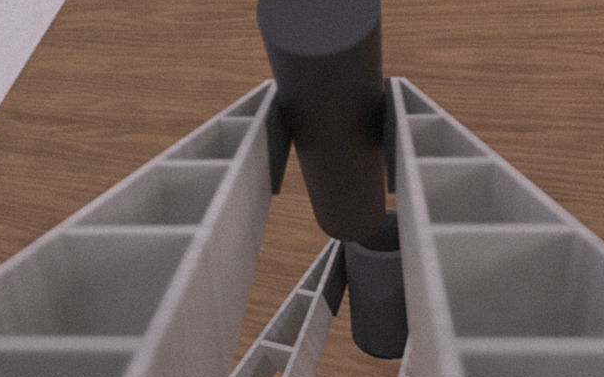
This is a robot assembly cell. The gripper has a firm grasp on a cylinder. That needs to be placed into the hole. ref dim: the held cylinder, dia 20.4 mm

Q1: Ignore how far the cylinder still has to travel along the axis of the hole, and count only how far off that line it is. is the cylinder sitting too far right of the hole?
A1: no

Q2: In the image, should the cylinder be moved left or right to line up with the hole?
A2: Right

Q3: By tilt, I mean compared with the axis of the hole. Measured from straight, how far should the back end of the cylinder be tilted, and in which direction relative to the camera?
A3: 34°, away from the camera

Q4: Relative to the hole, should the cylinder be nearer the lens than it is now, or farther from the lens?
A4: Farther

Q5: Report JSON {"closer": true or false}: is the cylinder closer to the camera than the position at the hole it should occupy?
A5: {"closer": true}

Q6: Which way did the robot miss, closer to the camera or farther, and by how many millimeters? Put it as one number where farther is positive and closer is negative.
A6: -20.5 mm
